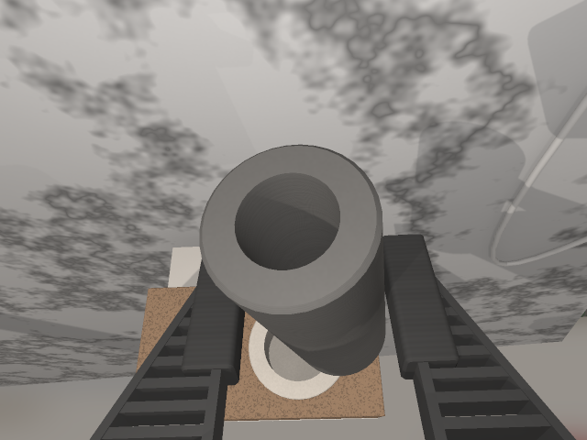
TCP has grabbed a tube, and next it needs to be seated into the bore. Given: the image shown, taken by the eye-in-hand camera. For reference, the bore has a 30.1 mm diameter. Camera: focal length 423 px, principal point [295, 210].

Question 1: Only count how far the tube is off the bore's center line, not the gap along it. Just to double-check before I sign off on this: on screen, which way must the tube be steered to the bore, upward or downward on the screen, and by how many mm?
Upward, 4.0 mm
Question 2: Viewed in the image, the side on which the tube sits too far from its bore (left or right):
Right
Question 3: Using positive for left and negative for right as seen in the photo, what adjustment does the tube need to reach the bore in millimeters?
+15.7 mm
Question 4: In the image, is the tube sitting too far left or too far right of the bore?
Right
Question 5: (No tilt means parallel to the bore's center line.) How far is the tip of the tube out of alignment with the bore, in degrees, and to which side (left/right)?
8 degrees, right
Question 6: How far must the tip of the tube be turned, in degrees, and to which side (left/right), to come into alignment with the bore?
8 degrees, left
